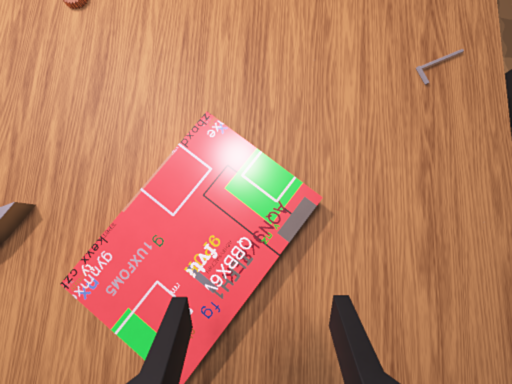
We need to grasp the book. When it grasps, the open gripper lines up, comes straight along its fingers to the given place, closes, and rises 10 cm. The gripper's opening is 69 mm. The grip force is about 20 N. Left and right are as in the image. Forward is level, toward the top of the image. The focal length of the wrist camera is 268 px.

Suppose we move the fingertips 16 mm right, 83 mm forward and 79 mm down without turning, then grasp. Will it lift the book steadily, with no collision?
No.

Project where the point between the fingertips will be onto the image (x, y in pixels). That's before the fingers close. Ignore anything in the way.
(279, 178)

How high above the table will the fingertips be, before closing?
37 mm
